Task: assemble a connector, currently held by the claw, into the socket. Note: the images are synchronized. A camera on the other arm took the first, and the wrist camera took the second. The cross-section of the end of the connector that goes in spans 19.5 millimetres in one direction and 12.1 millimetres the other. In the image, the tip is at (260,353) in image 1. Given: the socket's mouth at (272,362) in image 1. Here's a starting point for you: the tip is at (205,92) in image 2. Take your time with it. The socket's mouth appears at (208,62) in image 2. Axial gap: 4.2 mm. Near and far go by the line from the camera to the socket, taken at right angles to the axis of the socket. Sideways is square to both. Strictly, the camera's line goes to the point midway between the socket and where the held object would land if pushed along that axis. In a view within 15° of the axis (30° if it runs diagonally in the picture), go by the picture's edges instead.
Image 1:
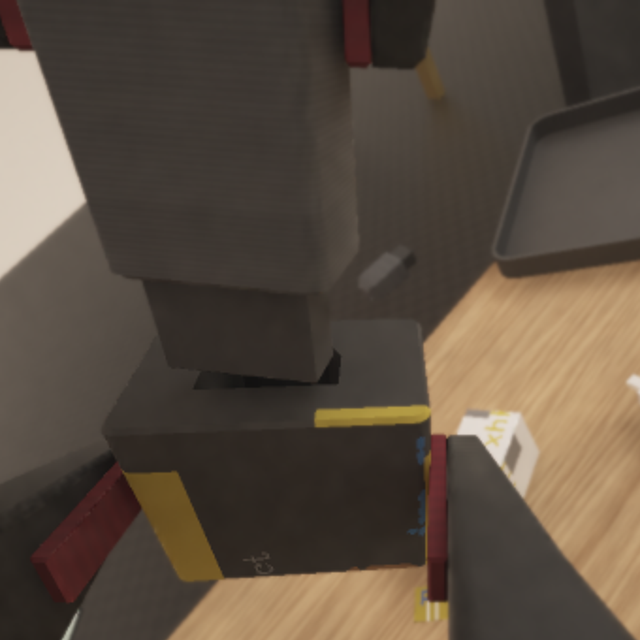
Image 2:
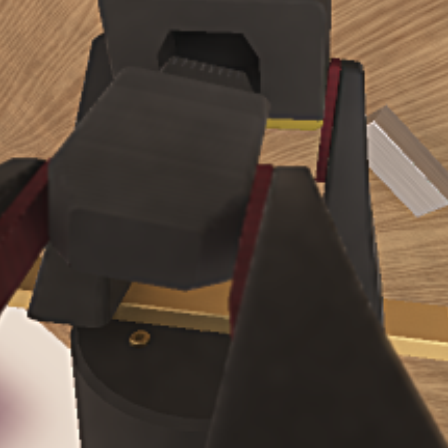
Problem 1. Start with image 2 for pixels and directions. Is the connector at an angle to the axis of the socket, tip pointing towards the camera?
No

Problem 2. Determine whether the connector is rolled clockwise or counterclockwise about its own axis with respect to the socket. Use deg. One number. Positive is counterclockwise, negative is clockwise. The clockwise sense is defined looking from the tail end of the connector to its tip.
-12.1

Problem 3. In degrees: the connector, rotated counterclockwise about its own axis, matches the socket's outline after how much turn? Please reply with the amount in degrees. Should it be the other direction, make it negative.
+12.1

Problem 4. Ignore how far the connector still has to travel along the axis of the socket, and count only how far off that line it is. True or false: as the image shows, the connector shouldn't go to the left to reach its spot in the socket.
False

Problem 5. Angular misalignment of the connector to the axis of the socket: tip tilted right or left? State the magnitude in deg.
0.5° left

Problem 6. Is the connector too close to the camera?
No.
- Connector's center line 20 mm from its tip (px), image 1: (231,194)
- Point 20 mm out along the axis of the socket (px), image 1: (240,222)
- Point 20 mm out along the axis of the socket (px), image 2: (183,112)
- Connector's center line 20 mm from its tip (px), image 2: (182,142)
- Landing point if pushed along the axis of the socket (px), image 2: (209,82)
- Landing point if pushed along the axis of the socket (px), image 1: (267,379)
